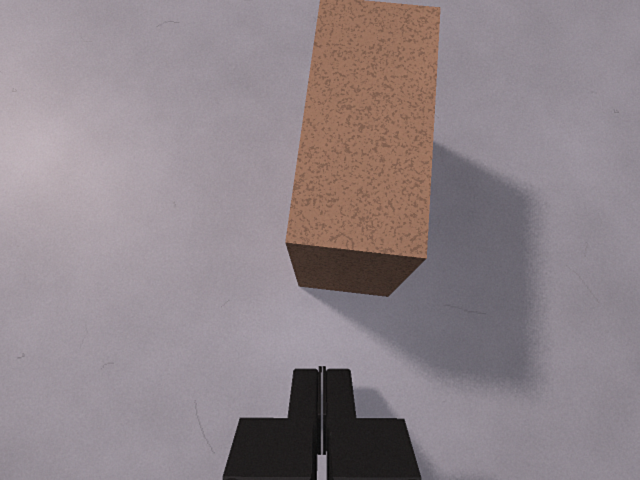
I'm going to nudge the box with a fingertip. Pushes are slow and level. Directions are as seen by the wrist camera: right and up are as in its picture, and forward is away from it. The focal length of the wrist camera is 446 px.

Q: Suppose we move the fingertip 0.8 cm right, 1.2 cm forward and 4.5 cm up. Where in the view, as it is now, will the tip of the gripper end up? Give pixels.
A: [345, 245]

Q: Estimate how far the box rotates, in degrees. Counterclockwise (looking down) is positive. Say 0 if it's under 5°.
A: 0
